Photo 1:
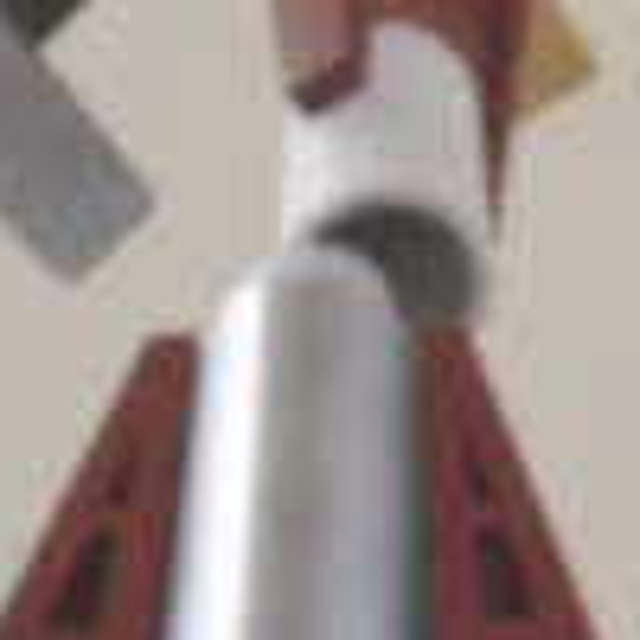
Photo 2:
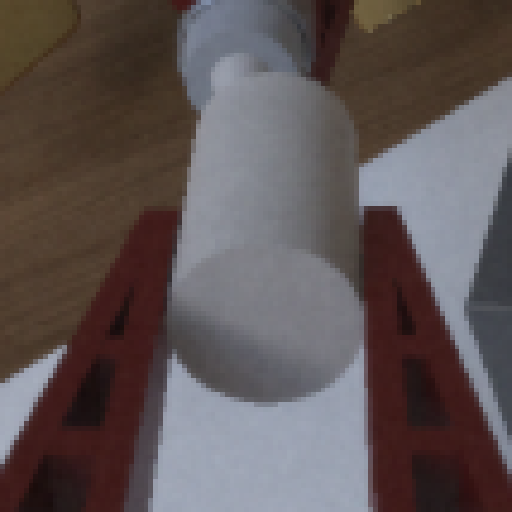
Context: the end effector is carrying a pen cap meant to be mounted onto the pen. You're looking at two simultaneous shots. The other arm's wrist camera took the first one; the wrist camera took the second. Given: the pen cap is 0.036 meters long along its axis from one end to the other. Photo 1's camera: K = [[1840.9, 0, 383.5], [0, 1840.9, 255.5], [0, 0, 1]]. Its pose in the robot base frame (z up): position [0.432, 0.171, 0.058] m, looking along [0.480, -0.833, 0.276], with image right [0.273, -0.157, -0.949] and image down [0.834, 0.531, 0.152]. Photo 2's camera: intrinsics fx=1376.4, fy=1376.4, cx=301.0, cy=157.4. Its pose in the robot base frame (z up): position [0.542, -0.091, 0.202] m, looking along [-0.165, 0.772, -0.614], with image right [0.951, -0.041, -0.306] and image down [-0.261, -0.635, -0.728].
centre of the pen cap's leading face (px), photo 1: [386, 284]
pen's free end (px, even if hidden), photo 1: [314, 283]
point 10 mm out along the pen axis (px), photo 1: [316, 228]
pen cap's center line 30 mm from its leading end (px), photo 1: [383, 135]
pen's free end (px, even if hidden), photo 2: [239, 101]
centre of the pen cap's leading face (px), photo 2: [275, 142]
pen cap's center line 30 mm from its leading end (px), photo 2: [267, 288]
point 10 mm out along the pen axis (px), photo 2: [234, 142]
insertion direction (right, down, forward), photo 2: [0.01, -0.50, 0.87]
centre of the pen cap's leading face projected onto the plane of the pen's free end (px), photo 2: [276, 136]
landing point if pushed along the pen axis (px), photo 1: [386, 293]
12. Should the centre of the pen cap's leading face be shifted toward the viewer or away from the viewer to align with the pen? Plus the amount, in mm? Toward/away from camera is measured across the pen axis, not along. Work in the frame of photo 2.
toward, 4.3 mm
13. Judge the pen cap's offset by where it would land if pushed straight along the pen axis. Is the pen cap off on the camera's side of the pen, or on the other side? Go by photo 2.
the other side
